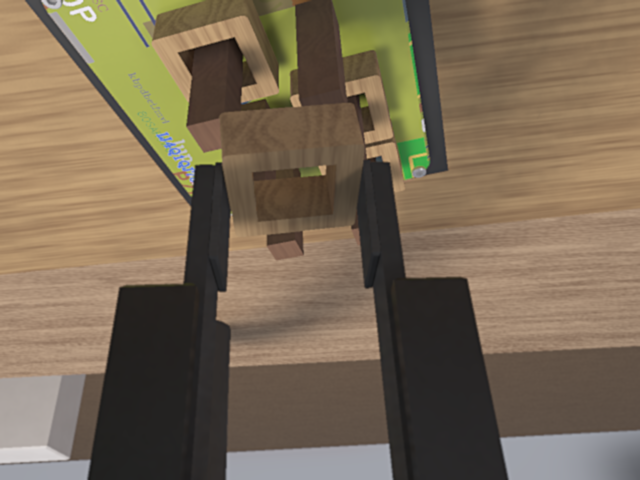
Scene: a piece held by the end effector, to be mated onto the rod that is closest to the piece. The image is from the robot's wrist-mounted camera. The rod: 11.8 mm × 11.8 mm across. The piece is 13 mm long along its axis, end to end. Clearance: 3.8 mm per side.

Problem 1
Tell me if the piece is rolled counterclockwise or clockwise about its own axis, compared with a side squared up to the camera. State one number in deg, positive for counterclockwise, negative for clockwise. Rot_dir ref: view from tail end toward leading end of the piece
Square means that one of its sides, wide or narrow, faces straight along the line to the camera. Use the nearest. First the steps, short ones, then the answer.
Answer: Across its leading end, its midline runs from (226, 158) to (350, 148)
Square to the camera, that would run from (227, 161) to (350, 144)
So it's rolled about 4° clockwise
Answer: -4
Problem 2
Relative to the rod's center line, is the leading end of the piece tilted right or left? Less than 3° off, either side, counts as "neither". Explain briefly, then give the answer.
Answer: Leading end at (289, 153)
10 mm back along its center line: (293, 183)
If it were straight, that would be at (289, 184)
The difference has a component of 3.7 px right
At about 4.08 px/mm, that's 3.7 / 4.08 = 0.9 mm
Its tail end leans asin(0.9 / 10) = 5° that way, so its leading end points left
Answer: left
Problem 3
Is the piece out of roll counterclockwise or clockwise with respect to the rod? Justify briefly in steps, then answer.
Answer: Across its leading end, its midline runs from (226, 158) to (350, 148)
Matched to the rod, that would run from (231, 170) to (348, 135)
So it's rolled about 17° clockwise
Answer: clockwise
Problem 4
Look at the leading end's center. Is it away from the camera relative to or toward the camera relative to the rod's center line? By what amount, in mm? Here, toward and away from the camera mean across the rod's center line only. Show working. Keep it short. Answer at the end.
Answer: Leading end at (289, 153), rod at (324, 109)
Gap along the axis ≈ 20.4 mm
Pushed straight on, it lands at (287, 97)
Its miss has a component of 13.6 px toward the camera
Scale that way ≈ 2.7 px/mm
Offset = 13.6 / 2.7 = 5.0 mm
Answer: toward, 5.0 mm
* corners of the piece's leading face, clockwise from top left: (218, 112), (354, 101), (346, 186), (233, 197)
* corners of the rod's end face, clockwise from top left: (298, 99), (340, 89), (349, 119), (310, 128)
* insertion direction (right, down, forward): [-0.05, -0.84, 0.54]
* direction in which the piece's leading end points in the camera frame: [-0.14, -0.83, 0.54]
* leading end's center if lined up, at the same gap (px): (328, 164)
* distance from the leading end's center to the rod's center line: 11.3 mm
